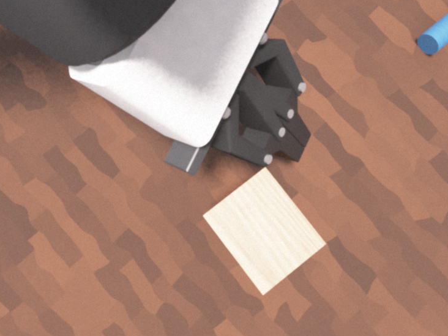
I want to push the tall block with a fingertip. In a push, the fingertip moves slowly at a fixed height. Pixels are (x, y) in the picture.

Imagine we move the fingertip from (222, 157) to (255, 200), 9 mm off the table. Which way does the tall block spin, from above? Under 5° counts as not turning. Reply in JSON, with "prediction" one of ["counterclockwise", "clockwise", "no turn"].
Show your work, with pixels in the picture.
In the picture, it goes mostly down.
The center of mass is at (253, 223). Projected to the push's height, it's at (247, 219).
The push's line passes right of the center of mass.
Pushing down, right of the center of mass, turns it clockwise.
Answer: {"prediction": "clockwise"}
